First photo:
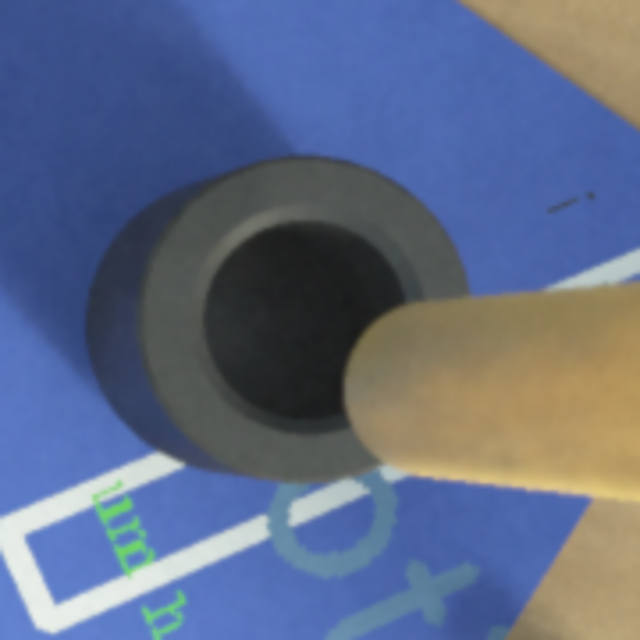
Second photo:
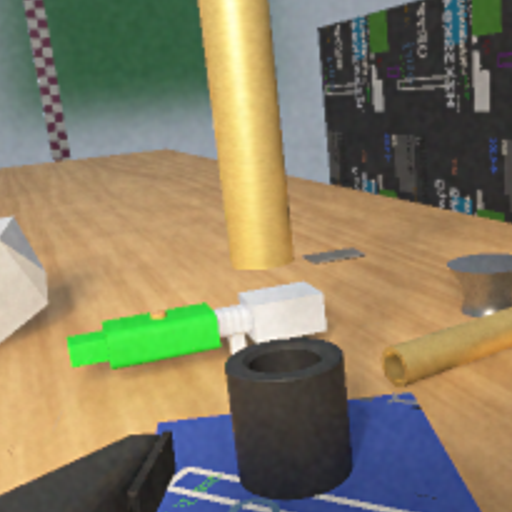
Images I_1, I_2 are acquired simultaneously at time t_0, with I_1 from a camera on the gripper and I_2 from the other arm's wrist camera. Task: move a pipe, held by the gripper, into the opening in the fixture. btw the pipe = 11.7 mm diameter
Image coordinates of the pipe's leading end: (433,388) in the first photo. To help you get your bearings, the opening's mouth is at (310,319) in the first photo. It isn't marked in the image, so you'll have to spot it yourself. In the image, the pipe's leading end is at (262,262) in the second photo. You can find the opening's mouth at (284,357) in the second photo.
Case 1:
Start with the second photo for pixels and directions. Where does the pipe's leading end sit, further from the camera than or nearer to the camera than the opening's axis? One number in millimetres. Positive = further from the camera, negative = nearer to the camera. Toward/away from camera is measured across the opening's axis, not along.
-5.8
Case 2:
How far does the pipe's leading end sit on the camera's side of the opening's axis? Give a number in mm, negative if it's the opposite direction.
5.8
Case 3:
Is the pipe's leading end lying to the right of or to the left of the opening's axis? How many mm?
2.1 mm left
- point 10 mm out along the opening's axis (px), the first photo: (341,316)
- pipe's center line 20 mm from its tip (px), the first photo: (516,389)
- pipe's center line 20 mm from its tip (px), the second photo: (250,152)
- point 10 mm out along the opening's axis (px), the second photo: (278,309)
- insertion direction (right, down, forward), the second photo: [0.09, 0.96, 0.28]
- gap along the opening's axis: 21.0 mm
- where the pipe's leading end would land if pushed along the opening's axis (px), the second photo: (274,368)
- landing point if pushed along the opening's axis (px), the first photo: (361,388)
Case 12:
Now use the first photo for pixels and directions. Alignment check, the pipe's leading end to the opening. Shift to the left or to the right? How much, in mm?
3.6 mm left
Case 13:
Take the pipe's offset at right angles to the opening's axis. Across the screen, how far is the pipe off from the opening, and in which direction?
3.6 mm to the right
